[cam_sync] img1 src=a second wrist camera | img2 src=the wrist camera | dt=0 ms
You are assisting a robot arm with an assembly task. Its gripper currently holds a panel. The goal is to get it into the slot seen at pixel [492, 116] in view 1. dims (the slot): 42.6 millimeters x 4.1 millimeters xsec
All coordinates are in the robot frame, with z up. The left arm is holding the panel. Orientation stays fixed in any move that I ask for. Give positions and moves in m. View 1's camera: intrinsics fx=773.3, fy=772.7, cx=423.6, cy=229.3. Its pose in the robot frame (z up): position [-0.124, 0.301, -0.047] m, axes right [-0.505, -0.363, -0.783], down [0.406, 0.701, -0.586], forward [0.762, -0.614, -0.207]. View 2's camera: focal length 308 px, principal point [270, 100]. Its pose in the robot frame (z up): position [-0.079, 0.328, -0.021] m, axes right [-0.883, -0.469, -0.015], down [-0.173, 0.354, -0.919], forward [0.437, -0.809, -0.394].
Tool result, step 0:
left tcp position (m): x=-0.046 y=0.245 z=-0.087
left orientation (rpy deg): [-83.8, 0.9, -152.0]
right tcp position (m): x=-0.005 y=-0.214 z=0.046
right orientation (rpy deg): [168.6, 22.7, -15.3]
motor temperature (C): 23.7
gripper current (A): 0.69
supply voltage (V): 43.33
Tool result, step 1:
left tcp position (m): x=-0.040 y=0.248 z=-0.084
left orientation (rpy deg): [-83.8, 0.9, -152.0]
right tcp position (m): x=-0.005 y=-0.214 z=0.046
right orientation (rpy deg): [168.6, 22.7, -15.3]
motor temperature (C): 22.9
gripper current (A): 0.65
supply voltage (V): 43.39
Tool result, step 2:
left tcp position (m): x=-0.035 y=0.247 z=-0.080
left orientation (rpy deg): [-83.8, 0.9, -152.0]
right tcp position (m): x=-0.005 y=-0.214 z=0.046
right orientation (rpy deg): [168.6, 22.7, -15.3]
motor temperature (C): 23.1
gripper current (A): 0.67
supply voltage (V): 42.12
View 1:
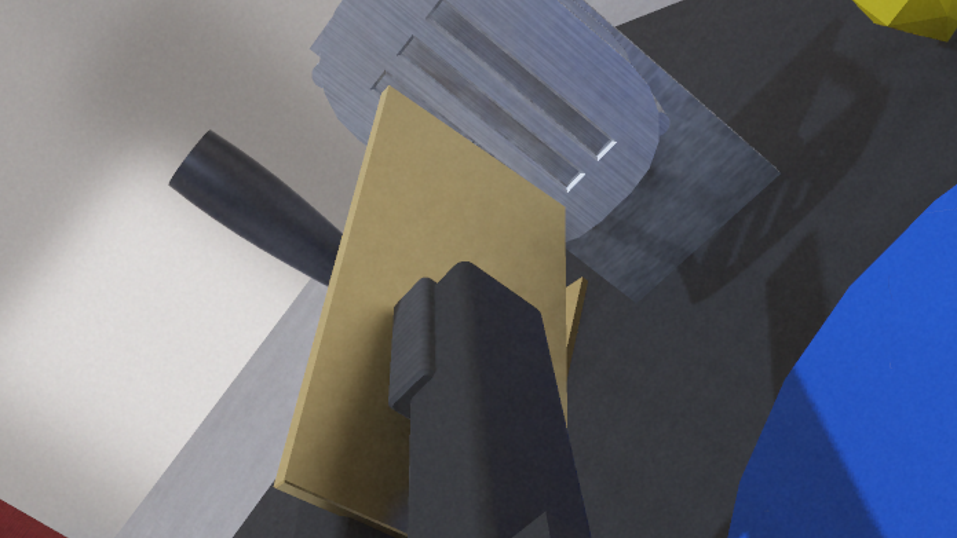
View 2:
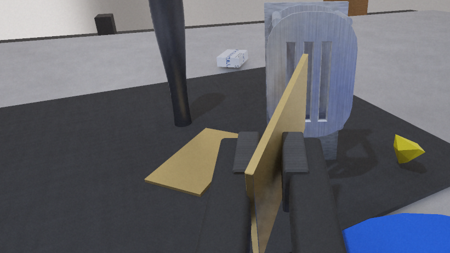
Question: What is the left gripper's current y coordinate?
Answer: 0.247

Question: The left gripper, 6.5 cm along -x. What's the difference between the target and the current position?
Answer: x=-0.065 y=0.000 z=0.000

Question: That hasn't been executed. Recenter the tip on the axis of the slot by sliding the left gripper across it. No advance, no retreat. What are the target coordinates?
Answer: x=-0.038 y=0.245 z=-0.081

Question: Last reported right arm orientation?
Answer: [168.6, 22.7, -15.3]
